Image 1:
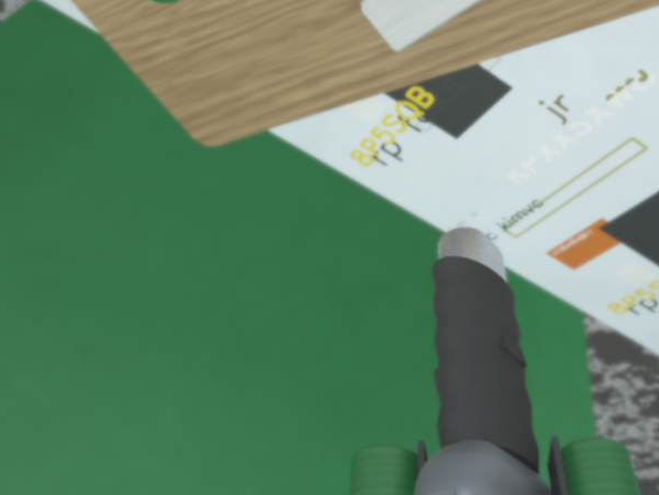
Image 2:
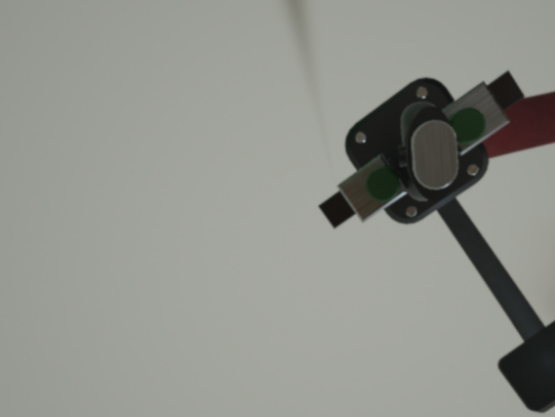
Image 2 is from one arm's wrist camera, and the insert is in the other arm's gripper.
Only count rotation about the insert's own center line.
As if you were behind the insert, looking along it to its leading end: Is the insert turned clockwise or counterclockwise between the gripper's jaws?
counterclockwise
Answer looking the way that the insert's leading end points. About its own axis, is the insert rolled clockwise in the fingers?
no
